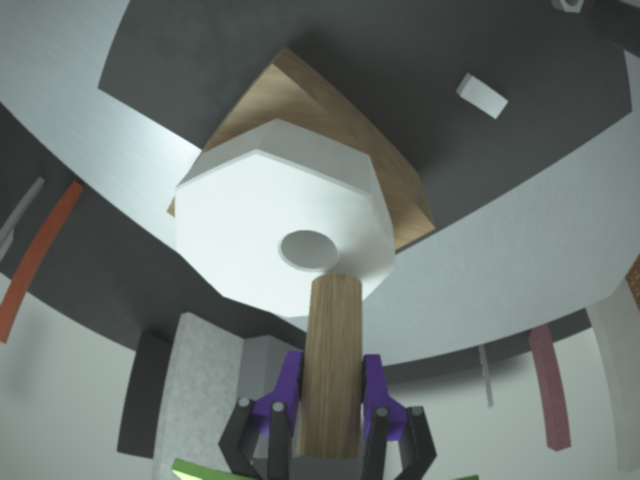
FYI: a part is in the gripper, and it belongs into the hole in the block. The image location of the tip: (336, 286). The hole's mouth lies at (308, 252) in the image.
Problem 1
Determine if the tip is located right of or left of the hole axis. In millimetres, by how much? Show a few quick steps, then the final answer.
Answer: Tip at (336, 286), hole at (308, 252)
Gap along the axis ≈ 10.2 mm
Pushed straight in, it lands at (338, 272)
Its miss has a component of 32.3 px right
Scale that way ≈ 1.67 px/mm
Offset = 32.3 / 1.67 = 19.3 mm
So: Right, 19.3 mm
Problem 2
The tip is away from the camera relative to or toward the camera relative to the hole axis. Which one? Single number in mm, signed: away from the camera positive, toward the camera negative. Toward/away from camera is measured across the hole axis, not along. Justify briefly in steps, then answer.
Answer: Tip at (336, 286), hole at (308, 252)
Gap along the axis ≈ 10.2 mm
Pushed straight in, it lands at (338, 272)
Its miss has a component of 15.4 px away from the camera
Scale that way ≈ 1.06 px/mm
Offset = 15.4 / 1.06 = 14.5 mm
So: 14.5
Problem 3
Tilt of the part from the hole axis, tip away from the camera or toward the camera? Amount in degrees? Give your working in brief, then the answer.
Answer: Tip at (336, 286)
50 mm back along its center line: (332, 369)
If it were straight, that would be at (328, 365)
The difference has a component of 3.9 px away from the camera
At about 0.62 px/mm, that's 3.9 / 0.62 = 6.3 mm
Its rear end leans asin(6.3 / 50) = 7° that way, so its tip points toward the camera
So: Toward, 7°
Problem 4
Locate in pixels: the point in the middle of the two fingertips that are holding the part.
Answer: (333, 366)
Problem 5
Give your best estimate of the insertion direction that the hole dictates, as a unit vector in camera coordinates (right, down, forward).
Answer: [0.12, -0.73, 0.68]
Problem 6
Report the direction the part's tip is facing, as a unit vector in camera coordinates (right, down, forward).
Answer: [0.07, -0.81, 0.58]
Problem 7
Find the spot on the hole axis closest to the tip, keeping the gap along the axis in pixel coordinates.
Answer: (305, 266)
